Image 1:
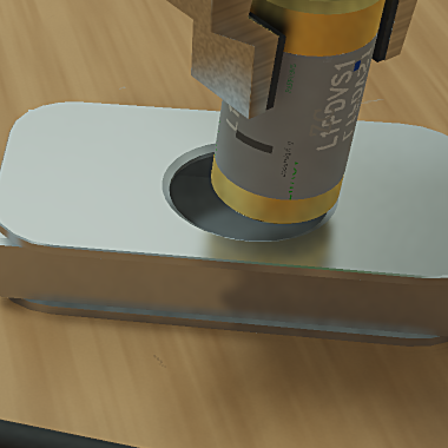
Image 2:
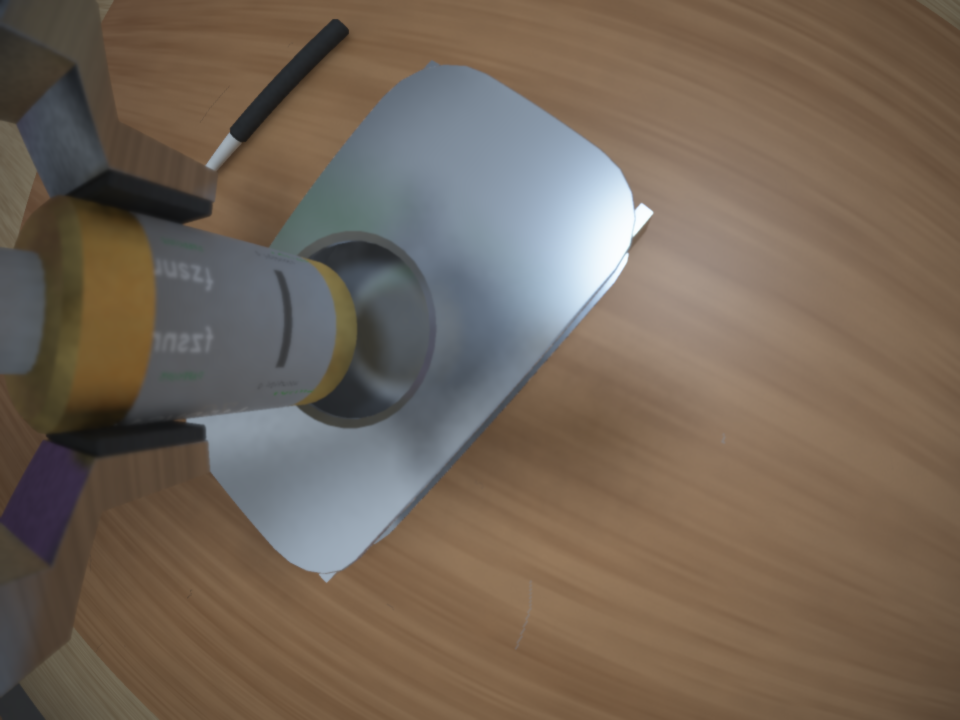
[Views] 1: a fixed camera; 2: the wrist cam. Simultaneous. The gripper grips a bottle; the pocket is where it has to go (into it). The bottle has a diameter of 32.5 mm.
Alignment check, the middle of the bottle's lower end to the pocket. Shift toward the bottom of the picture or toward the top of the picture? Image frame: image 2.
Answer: up

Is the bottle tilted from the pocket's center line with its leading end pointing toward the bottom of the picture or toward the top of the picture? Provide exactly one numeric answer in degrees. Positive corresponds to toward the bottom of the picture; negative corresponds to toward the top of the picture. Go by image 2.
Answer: +1.5

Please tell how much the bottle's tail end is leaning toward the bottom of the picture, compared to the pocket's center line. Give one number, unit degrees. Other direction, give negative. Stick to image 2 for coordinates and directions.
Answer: -1.5

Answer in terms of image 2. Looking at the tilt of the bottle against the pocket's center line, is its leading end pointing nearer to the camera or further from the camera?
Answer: nearer

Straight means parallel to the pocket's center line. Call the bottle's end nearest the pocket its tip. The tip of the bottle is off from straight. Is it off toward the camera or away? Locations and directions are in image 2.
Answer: toward

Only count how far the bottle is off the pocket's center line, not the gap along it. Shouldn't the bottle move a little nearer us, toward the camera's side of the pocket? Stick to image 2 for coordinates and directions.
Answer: Yes

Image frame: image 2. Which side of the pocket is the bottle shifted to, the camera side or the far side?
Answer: The far side, 8 mm.
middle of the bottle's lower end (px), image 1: (273, 187)
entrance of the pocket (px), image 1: (249, 189)
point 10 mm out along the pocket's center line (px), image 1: (253, 157)
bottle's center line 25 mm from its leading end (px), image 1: (289, 108)
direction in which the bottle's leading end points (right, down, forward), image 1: [0.02, 0.72, 0.69]
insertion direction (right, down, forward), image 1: [0.03, 0.77, 0.63]
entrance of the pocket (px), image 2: (342, 329)
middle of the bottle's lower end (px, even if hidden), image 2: (302, 332)
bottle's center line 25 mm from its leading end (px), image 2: (221, 326)
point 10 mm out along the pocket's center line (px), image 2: (319, 327)
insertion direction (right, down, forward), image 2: [0.25, -0.03, 0.97]
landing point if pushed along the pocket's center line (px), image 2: (314, 332)
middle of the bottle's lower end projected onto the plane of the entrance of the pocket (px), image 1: (271, 203)

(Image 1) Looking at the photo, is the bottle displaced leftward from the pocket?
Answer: No

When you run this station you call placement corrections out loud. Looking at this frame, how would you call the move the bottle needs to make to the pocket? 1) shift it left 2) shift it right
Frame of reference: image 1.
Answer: 1
